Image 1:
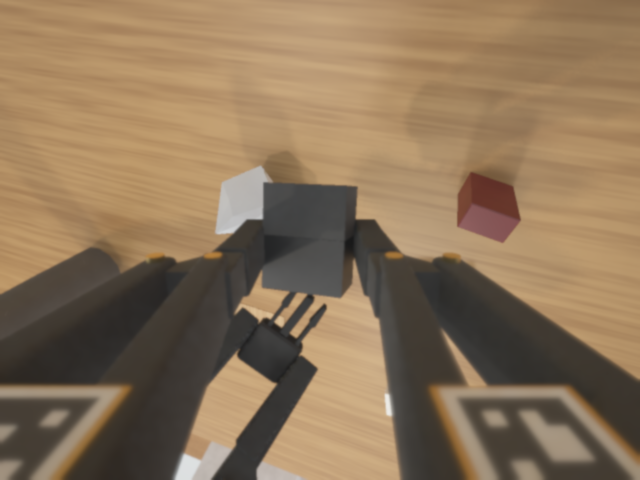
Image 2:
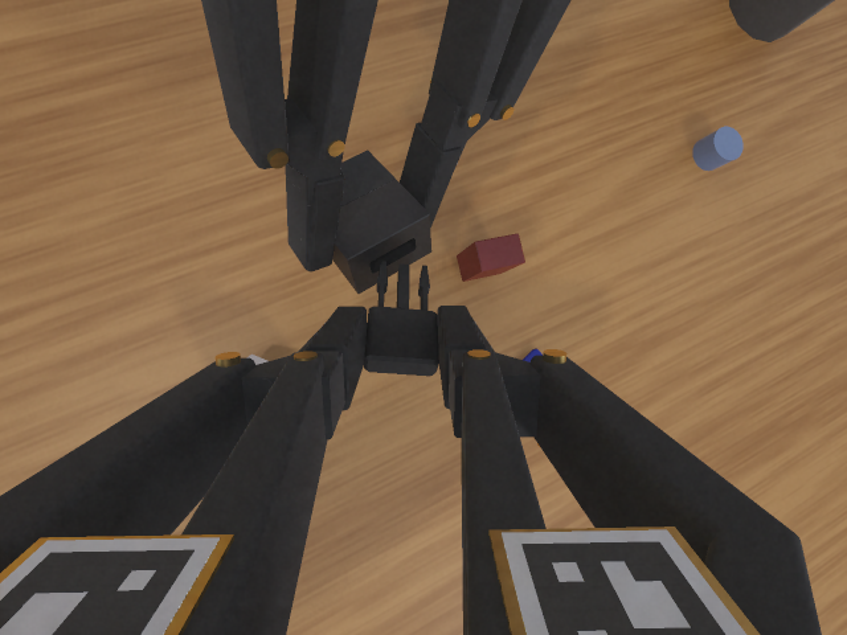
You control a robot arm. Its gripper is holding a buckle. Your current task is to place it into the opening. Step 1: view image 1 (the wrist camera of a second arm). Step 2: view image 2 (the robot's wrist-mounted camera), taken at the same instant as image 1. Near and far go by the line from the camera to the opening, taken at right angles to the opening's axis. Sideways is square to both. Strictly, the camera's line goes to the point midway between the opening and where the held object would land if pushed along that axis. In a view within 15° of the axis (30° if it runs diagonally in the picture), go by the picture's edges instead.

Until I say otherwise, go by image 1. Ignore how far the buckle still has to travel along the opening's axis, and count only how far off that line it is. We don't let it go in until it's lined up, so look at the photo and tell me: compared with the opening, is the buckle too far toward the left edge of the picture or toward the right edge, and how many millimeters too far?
Toward the right edge, 1.4 mm
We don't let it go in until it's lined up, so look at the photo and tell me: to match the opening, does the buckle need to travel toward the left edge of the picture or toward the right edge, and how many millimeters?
Toward the left edge, 1.4 mm
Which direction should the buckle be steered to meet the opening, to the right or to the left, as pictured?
It should be steered to the left.
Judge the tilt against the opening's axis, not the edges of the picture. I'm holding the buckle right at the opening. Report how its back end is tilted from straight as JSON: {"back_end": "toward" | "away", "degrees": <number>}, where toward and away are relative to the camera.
{"back_end": "away", "degrees": 3}
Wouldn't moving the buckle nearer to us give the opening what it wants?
Yes
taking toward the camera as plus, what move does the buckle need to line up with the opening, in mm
+2.4 mm
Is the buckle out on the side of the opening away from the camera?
Yes
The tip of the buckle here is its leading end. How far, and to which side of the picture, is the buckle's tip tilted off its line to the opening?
34° to the right
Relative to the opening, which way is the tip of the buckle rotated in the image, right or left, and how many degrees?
Right, 34 degrees
